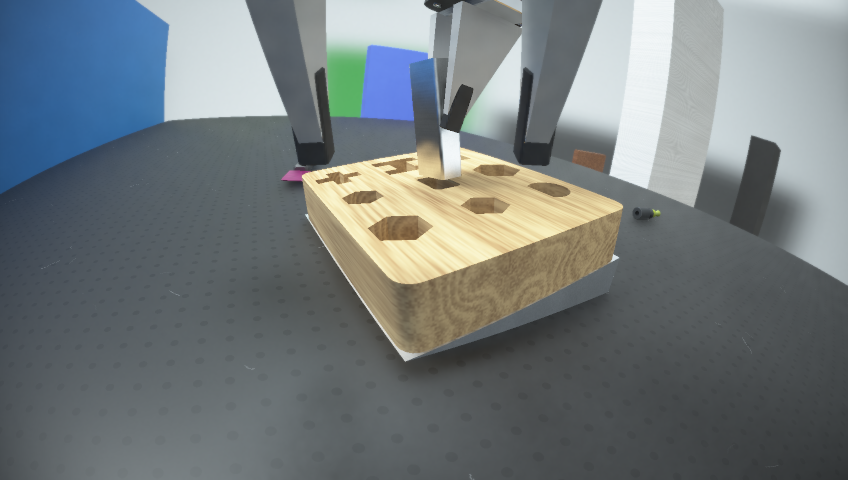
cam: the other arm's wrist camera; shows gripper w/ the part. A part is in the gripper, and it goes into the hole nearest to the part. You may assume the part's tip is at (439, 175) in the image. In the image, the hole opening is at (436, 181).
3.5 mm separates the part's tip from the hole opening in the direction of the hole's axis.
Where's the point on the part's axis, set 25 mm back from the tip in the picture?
(436, 132)
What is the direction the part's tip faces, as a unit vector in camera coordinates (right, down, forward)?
[0.08, 0.92, 0.38]
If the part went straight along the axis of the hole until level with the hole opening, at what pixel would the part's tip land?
(439, 180)
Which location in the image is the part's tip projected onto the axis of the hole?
(436, 175)
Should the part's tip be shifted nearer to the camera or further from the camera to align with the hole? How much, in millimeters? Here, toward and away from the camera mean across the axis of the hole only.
Nearer, 1 mm
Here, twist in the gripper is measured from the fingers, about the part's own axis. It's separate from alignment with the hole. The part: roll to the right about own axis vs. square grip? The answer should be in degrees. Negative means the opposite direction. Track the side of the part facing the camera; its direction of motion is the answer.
+19
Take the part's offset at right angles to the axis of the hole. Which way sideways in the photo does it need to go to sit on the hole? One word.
left
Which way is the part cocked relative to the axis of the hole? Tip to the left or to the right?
Right
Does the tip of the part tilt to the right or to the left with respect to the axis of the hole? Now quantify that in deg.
Right, 3°
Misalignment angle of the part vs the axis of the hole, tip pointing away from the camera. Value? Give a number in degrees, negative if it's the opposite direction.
-4
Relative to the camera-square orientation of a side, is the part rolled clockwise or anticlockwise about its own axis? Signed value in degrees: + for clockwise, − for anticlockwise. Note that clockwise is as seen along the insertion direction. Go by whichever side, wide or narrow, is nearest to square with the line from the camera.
-36
